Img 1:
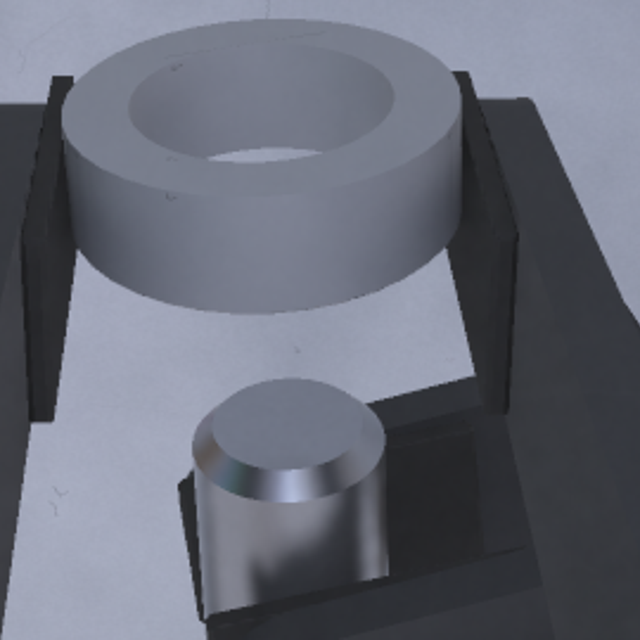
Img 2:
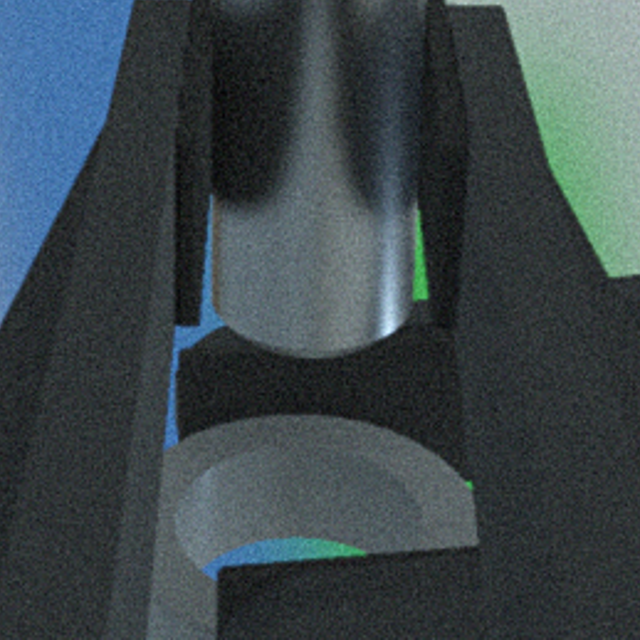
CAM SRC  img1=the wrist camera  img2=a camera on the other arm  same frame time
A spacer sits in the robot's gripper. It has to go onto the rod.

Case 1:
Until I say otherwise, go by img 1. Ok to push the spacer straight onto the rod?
Yes. It's lined up and straight, so push it straight on.
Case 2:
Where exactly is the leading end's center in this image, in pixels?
(266, 209)
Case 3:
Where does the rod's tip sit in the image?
(287, 422)
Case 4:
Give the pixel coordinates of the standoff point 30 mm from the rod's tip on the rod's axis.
(269, 62)
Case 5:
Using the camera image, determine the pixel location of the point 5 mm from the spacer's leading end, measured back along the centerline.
(263, 147)
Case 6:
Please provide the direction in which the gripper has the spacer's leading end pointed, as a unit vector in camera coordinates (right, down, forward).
[0.04, 0.93, 0.36]
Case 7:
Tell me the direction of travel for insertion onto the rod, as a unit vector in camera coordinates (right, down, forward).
[0.04, 0.93, 0.36]
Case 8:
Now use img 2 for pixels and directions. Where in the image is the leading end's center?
(299, 519)
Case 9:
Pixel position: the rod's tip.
(311, 314)
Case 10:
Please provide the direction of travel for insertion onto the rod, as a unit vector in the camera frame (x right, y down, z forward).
[0.02, -0.95, -0.32]
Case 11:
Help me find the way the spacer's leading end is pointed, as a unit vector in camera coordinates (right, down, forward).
[0.02, -0.95, -0.32]
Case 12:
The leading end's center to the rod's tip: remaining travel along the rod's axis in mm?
18.1 mm
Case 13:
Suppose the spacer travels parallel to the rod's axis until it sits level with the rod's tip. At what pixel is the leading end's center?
(303, 309)
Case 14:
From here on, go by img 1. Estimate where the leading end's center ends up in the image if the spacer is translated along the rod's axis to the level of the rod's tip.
(277, 419)
